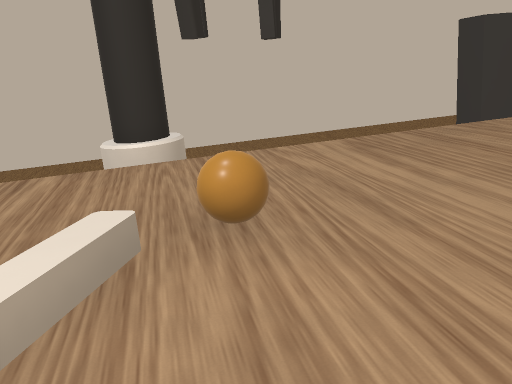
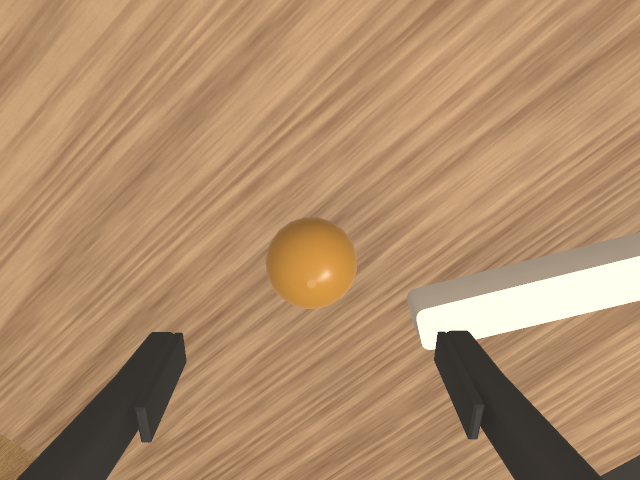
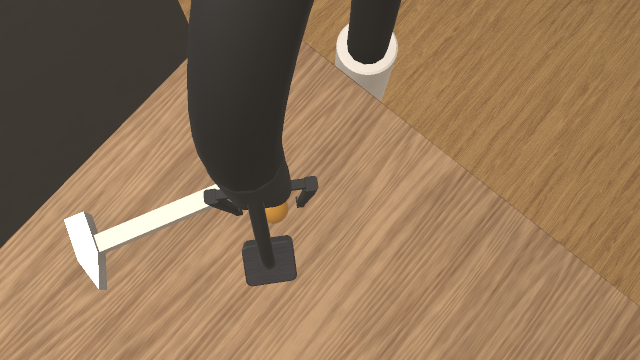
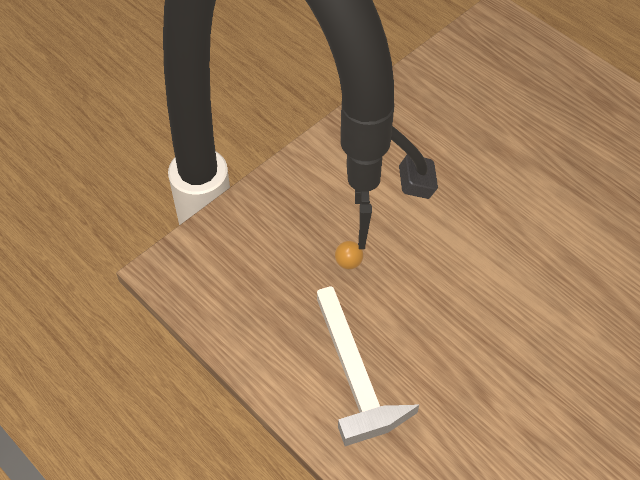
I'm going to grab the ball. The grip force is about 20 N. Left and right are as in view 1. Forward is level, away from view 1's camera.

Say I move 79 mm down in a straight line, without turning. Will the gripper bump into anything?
No.
